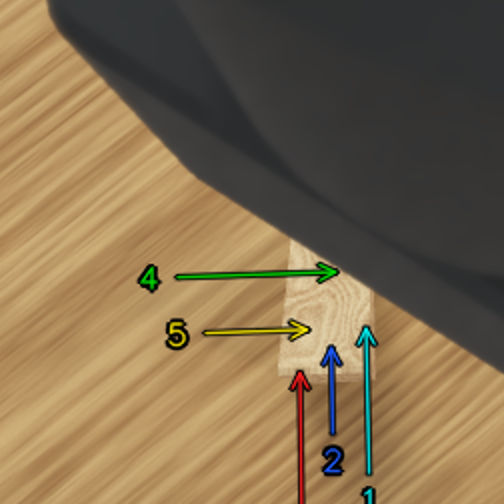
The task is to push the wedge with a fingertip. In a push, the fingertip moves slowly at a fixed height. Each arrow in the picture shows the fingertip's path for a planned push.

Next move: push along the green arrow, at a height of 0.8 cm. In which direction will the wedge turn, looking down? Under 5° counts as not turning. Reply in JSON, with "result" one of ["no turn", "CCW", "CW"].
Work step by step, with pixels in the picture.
The push goes from [177, 277] to [335, 272].
In the picture, it goes mostly right.
The center of mass is at [330, 326].
The push's line passes above the center of mass.
Pushing right, above the center of mass, turns it clockwise.
Answer: {"result": "CW"}
